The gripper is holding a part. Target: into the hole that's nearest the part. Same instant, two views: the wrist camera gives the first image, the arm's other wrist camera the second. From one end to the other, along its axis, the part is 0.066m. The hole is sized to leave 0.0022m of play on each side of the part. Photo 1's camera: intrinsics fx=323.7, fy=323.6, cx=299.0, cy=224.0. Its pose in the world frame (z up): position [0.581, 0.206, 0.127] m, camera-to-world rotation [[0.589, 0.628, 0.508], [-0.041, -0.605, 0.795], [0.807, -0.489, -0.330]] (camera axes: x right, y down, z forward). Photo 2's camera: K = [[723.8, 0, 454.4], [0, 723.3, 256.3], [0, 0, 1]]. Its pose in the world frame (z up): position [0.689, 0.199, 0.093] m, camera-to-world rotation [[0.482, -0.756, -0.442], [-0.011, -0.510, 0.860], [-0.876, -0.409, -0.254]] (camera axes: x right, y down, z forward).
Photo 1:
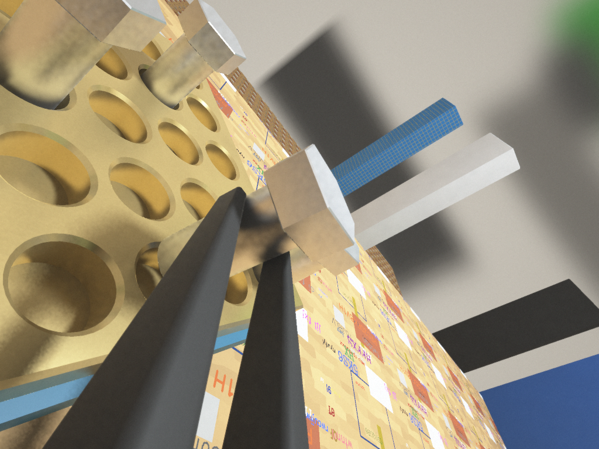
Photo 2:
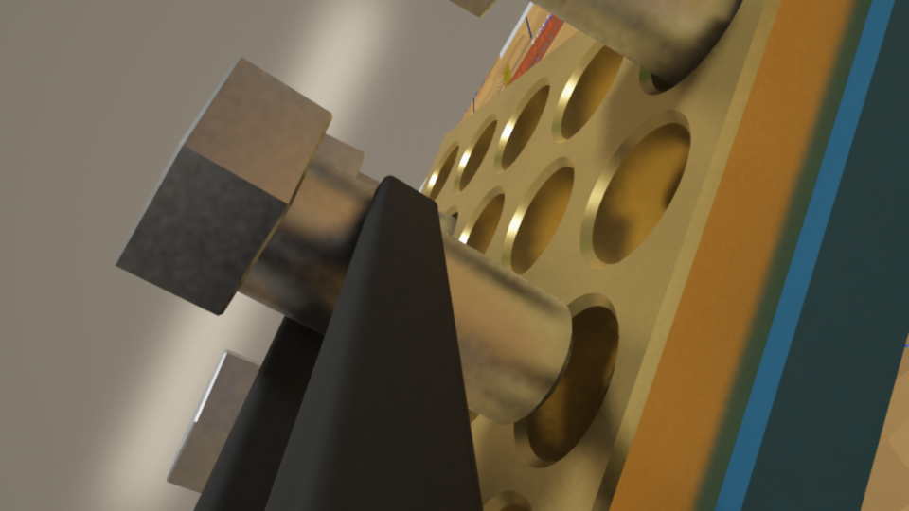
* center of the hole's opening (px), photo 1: x=172, y=277
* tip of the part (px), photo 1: x=178, y=266
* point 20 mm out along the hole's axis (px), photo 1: x=209, y=253
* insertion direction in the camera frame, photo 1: [-0.81, 0.49, 0.33]
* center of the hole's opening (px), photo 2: x=562, y=377
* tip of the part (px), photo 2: x=535, y=365
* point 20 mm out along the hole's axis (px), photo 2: x=458, y=332
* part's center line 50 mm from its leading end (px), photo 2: x=274, y=220
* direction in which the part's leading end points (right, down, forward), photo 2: [0.82, 0.48, 0.32]
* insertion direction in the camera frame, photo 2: [0.88, 0.41, 0.25]
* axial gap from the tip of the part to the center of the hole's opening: 4.1 mm
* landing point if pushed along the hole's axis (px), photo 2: x=555, y=373
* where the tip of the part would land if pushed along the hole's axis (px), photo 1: x=171, y=270
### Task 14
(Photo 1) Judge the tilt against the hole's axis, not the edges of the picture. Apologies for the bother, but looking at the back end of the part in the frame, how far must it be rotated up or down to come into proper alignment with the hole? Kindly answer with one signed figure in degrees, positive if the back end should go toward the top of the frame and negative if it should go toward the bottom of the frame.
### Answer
+6°
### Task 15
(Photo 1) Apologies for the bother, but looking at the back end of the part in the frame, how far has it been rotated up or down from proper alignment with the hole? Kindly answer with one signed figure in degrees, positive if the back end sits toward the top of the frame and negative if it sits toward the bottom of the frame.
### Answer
-6°
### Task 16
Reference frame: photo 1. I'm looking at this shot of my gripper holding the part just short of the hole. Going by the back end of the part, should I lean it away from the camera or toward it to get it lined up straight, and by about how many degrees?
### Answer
Toward the camera, 2°
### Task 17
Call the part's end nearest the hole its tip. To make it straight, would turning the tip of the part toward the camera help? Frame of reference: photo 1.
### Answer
No
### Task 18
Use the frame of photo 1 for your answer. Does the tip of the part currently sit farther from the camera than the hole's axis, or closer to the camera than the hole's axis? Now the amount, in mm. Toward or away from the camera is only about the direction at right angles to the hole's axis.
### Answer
farther, 1.5 mm
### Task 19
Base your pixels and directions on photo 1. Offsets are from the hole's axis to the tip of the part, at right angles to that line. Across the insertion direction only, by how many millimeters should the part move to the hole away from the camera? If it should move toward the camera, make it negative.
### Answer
-1.5 mm
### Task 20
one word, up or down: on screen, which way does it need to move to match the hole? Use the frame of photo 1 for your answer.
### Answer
down
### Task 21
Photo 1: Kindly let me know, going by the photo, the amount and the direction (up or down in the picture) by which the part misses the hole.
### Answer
Up, 2.4 mm
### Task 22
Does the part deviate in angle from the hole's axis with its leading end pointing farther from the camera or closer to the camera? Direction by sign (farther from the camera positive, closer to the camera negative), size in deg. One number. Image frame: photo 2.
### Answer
4
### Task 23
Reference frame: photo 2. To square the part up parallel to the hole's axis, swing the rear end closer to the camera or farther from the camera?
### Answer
farther
